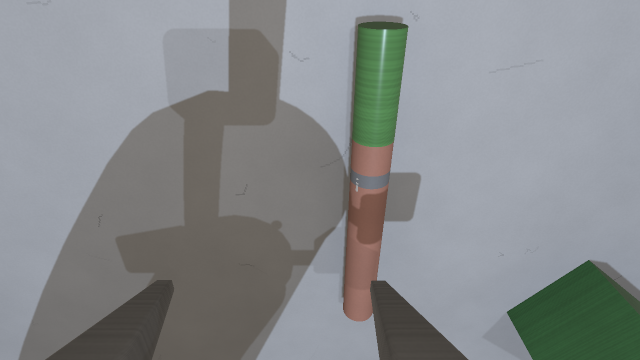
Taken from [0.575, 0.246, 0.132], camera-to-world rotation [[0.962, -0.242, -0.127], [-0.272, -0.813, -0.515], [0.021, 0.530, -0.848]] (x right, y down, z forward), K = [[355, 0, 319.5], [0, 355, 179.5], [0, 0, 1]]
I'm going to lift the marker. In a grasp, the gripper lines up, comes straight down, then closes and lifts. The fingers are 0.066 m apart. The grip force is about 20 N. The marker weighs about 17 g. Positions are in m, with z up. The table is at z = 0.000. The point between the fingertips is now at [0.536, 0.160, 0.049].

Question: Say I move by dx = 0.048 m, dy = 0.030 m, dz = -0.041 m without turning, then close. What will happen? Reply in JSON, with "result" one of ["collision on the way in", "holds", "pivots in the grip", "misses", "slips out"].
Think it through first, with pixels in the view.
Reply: Open fingertips: [287, 117] and [464, 120]
Their height above the table: 0.008 m
Way in: clear.
The fingers overlap it by 0.008 m from their tips.
Width at the pads: 0.015 m
Once gripped, the pads press on it about 5° from head-on.
Weight: about 17 g
Center of mass: [367, 200], 0.038 m horizontally from the middle of where it's gripped
The pads can hold that.
Answer: {"result": "holds"}

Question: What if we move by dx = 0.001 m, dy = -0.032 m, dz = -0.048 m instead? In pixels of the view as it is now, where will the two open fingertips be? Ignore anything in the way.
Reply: [239, 251] and [371, 251]

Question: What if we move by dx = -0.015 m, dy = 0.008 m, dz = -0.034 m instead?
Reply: [156, 213] and [318, 214]

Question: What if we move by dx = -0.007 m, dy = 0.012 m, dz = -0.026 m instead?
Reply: [162, 214] and [336, 215]

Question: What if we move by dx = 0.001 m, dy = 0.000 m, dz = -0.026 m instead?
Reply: [198, 232] and [364, 233]

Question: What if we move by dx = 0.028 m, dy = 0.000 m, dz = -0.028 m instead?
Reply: [261, 214] and [429, 215]

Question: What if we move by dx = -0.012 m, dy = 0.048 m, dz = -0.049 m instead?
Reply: [124, 108] and [297, 111]
